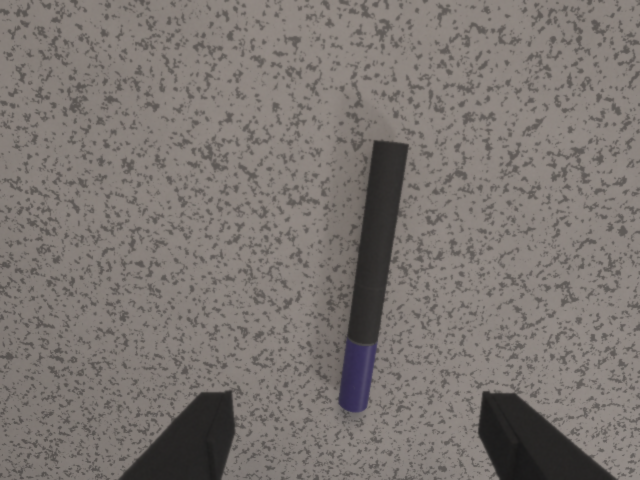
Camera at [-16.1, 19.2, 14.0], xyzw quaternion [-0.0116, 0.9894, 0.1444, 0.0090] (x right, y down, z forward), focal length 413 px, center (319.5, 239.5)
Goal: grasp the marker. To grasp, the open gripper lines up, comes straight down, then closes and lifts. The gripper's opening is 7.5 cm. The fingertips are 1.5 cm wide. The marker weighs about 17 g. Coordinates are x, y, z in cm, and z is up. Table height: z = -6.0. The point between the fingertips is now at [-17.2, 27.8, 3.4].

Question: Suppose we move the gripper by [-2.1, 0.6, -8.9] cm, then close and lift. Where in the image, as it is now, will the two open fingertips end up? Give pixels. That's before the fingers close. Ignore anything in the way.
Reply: [312, 305] and [458, 305]

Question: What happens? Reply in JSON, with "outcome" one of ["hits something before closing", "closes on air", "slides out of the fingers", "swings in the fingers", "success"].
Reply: {"outcome": "success"}

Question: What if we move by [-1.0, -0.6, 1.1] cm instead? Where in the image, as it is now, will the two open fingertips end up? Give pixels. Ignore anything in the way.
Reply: [259, 422] and [532, 423]

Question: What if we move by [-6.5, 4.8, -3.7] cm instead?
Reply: [409, 451] and [588, 452]

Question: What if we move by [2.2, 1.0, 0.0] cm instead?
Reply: [164, 435] and [403, 436]
